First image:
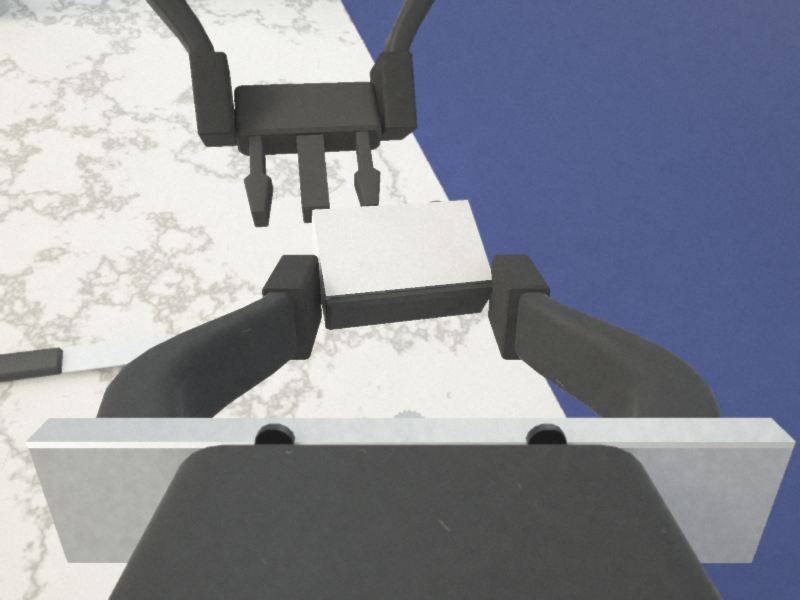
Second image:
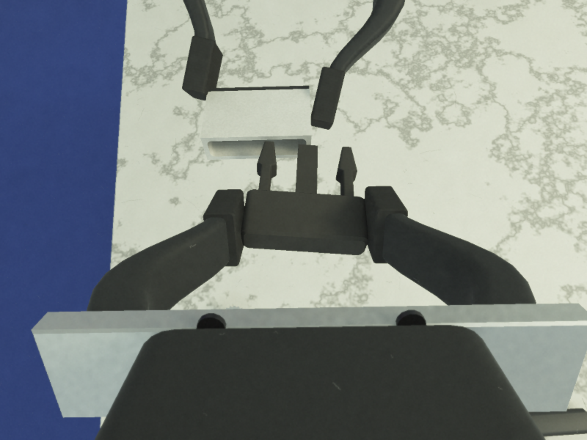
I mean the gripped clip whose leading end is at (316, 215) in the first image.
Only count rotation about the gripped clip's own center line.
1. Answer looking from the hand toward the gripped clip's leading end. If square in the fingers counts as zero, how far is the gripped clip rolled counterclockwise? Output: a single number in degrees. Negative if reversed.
-4.4
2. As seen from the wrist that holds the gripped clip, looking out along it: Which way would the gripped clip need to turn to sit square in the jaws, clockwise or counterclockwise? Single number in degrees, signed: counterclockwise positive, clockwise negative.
4.4
